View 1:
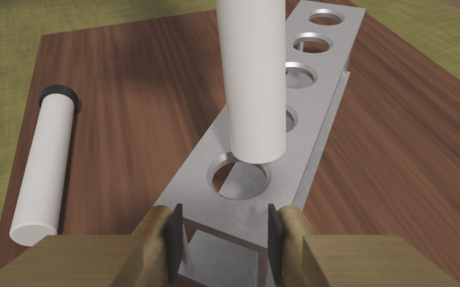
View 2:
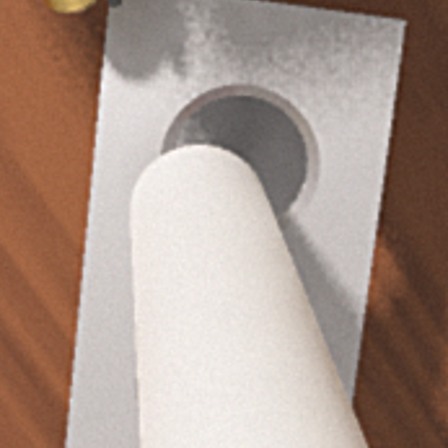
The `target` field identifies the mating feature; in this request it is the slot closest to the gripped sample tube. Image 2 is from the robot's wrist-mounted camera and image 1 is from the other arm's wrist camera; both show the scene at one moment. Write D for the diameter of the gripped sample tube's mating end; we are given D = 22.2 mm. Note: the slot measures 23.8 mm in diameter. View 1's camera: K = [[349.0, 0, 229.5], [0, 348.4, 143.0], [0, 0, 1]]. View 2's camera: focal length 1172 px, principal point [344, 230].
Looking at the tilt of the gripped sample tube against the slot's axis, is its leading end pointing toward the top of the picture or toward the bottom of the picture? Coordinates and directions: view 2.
Up
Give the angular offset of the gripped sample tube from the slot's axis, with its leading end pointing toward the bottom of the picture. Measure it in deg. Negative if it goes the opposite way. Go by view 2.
-9
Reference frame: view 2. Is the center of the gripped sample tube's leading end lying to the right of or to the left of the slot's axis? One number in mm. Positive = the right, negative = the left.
-7
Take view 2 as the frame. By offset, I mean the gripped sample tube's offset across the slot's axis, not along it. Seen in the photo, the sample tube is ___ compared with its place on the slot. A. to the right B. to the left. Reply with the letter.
B
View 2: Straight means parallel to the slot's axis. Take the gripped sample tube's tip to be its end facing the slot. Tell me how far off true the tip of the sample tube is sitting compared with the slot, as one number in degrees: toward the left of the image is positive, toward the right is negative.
6°
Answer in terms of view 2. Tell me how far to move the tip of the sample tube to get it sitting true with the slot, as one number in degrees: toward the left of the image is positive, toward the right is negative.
-6°
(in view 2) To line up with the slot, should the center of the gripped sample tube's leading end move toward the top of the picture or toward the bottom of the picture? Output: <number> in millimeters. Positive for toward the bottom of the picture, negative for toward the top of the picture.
-6
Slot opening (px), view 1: [238, 174]
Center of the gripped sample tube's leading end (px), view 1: [258, 149]
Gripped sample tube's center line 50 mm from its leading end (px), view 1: [251, 25]
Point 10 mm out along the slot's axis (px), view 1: [238, 157]
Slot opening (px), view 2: [240, 164]
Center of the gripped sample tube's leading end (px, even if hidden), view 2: [198, 208]
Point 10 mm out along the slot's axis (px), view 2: [239, 172]
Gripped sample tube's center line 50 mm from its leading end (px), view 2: [225, 332]
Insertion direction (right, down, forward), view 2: [-0.08, -0.18, 0.98]
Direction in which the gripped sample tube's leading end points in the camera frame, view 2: [-0.18, -0.33, 0.93]
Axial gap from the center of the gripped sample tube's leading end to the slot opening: 11 mm
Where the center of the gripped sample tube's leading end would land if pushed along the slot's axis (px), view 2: [201, 198]
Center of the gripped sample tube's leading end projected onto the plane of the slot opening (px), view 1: [257, 167]
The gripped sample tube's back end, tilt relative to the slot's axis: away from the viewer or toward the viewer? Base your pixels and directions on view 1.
Away
